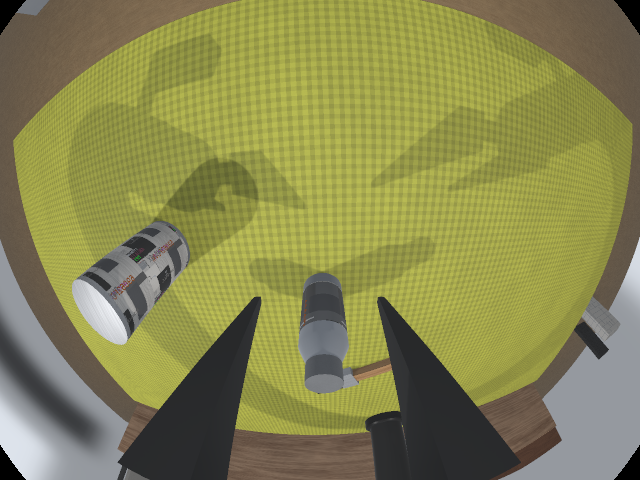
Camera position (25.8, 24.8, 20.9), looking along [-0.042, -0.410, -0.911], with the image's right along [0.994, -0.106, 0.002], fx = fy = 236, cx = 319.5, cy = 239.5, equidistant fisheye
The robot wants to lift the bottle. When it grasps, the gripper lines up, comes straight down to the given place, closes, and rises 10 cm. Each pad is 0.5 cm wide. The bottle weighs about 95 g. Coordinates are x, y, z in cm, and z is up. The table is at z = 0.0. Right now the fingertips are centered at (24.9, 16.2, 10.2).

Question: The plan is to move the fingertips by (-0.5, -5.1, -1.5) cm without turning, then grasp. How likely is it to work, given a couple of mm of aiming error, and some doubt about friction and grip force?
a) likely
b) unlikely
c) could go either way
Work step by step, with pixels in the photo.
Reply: Open fingertips: (275, 339) and (365, 338)
Their height above the table: 8.7 cm
Way in: clear.
The fingers overlap it by 3.1 cm from their tips.
They meet a corner or a slope.
That's too steep for friction to hold.
Answer: b

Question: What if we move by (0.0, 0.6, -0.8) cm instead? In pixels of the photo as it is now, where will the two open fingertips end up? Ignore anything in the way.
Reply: (261, 283) and (375, 283)

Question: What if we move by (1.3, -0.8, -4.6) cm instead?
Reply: (293, 268) and (381, 267)
